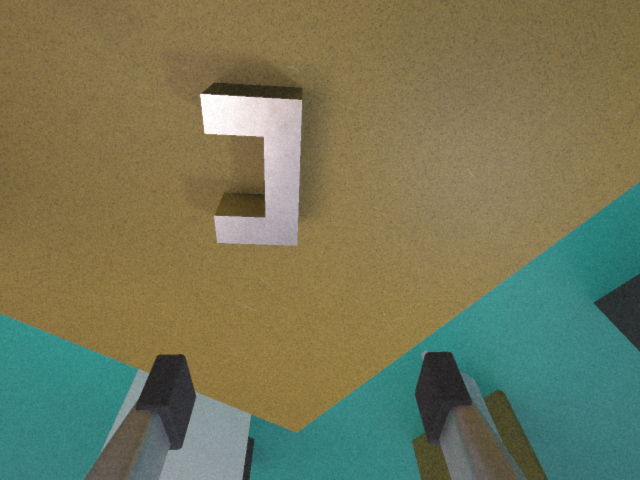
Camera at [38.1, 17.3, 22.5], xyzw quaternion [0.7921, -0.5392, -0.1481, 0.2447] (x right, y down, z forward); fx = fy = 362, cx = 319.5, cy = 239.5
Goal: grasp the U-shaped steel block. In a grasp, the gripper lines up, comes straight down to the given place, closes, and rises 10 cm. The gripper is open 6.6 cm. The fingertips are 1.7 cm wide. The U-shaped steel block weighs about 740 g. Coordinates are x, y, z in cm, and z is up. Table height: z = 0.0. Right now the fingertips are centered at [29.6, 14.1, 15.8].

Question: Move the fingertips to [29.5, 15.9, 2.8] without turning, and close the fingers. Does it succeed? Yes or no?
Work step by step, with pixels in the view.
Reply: Open fingertips: [220, 176] and [334, 177]
Their height above the table: 2.8 cm
Way in: clear.
The fingers overlap it by 0.4 cm from their tips.
Width at the pads: 1.9 cm
Once gripped, the pads press on it head-on.
Weight: about 740 g
Center of mass: [266, 169], 1.1 cm horizontally from the middle of where it's gripped
The pads can hold that.
Answer: Yes

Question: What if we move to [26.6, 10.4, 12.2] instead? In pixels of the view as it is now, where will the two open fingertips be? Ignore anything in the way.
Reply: [287, 362] and [436, 361]

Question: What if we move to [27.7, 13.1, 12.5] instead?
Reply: [230, 337] and [395, 336]

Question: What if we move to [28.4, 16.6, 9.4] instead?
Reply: [167, 253] and [318, 253]

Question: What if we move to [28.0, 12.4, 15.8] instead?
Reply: [234, 416] and [438, 413]
